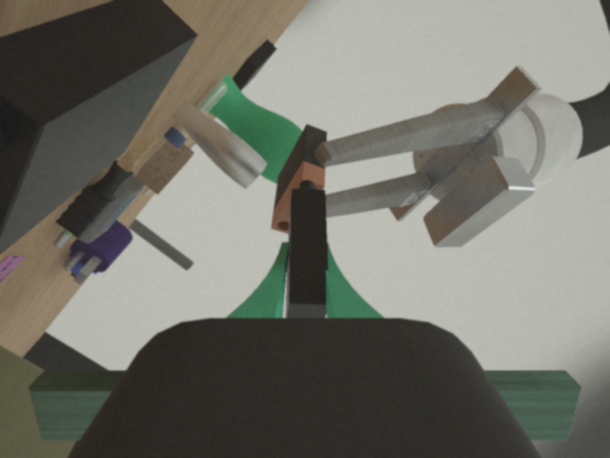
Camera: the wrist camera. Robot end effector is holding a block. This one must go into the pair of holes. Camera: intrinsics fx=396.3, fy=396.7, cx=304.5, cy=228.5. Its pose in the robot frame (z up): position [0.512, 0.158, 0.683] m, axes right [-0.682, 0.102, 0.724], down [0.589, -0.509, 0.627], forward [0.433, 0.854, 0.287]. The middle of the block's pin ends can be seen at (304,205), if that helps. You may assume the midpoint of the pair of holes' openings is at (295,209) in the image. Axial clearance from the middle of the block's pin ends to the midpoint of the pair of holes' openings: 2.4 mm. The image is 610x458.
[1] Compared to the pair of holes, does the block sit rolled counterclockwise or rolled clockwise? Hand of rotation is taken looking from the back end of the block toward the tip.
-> Counterclockwise
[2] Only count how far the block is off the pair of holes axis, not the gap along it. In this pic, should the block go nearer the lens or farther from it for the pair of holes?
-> Farther
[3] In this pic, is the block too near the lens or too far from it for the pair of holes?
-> Too near
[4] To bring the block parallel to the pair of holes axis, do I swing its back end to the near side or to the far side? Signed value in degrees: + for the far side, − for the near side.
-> -1
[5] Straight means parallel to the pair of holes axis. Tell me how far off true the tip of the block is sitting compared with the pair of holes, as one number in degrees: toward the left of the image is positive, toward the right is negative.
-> 4°
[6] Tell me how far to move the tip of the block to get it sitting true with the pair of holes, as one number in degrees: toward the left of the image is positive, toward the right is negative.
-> -4°
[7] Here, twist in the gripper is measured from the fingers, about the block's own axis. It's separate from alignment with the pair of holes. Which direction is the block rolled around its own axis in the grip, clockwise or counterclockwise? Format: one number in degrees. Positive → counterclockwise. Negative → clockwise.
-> -4
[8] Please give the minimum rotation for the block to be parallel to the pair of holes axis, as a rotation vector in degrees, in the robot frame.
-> [4, 1, 1]
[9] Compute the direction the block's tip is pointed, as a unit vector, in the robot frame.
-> [-0.24, 0.90, -0.35]
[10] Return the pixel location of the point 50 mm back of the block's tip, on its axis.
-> (304,310)
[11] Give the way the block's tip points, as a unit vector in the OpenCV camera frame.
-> [0.00, -0.82, 0.57]
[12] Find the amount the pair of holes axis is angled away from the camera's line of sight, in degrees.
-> 51°
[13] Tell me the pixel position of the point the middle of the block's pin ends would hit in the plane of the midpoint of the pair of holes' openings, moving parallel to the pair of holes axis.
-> (304,201)
